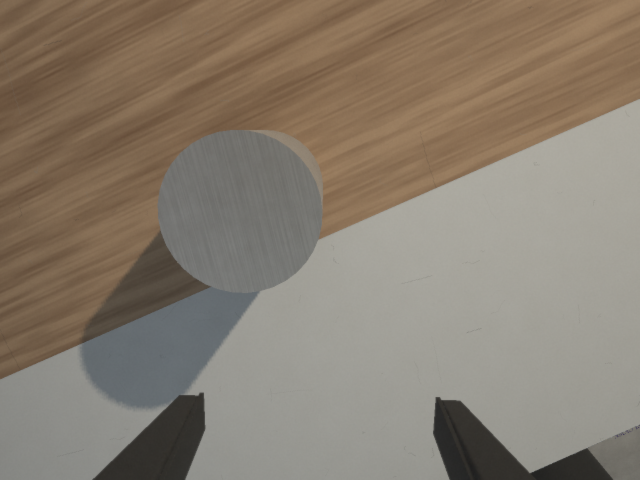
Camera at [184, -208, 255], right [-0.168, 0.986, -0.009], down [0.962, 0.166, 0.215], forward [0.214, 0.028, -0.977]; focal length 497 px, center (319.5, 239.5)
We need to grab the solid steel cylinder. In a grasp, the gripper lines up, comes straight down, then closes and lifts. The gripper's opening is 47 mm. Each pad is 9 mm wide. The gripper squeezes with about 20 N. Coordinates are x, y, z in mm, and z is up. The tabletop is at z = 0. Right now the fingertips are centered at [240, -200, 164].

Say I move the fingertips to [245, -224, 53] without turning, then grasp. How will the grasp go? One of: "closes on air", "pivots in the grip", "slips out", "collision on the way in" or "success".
slips out
